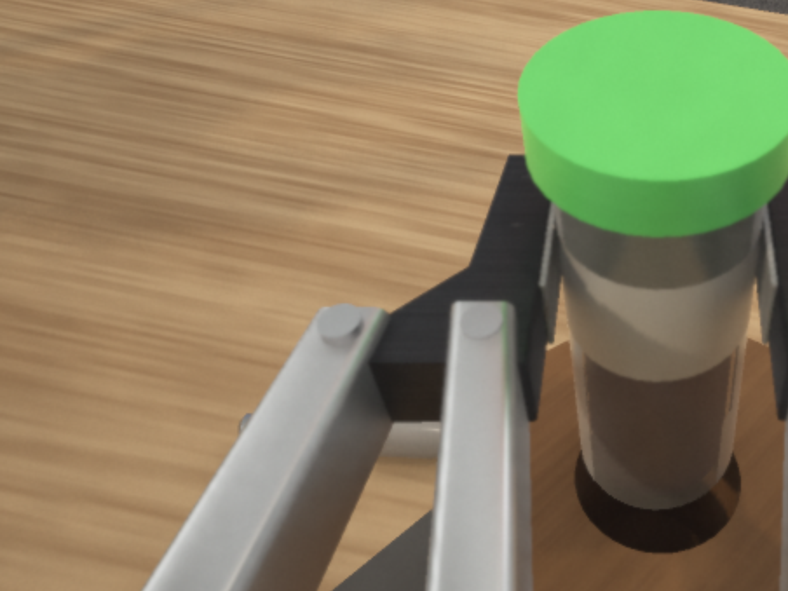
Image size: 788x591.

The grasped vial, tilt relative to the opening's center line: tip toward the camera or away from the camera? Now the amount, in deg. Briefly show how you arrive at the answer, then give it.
If it were straight, the grasped vial would be seen about 37° from end-on
It's seen about 30° from end-on
Its top leans 37 - 30 = 7° toward the camera, so its tip points away from the camera
Answer: Away, 7 deg
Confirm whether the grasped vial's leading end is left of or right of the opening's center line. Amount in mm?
Left, 1.1 mm
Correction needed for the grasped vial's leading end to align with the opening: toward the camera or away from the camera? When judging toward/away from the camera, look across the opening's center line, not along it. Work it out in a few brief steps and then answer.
Tip at [657, 439], opening at [658, 474]
Gap along the axis ≈ 4.7 mm
Pushed straight in, it lands at [655, 455]
Its miss has a component of 18.5 px away from the camera
Scale that way ≈ 4.81 px/mm
Offset = 18.5 / 4.81 = 3.8 mm
Answer: Toward
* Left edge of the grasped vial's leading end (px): [590, 431]
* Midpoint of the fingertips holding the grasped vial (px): [659, 186]
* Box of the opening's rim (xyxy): [575, 408, 740, 553]
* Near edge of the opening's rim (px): [647, 552]
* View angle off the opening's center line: 35 deg
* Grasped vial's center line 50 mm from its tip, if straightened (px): [688, 217]
